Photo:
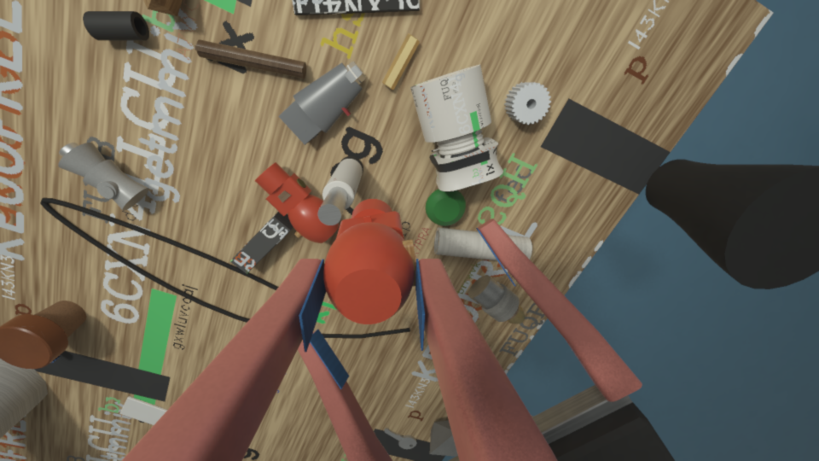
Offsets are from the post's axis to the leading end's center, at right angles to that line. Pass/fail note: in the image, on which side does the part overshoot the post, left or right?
Right
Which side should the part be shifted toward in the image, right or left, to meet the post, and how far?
Left, 20.1 mm
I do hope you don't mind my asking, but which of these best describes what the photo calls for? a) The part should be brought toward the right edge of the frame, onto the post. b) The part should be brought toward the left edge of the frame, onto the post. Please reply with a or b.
b
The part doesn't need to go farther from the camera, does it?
Yes, it does.
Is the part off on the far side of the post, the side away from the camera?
No
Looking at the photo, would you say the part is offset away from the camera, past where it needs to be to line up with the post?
No
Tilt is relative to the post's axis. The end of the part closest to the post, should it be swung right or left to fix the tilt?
It should be swung right.
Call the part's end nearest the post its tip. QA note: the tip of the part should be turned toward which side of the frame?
Right
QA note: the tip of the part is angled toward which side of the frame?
Left
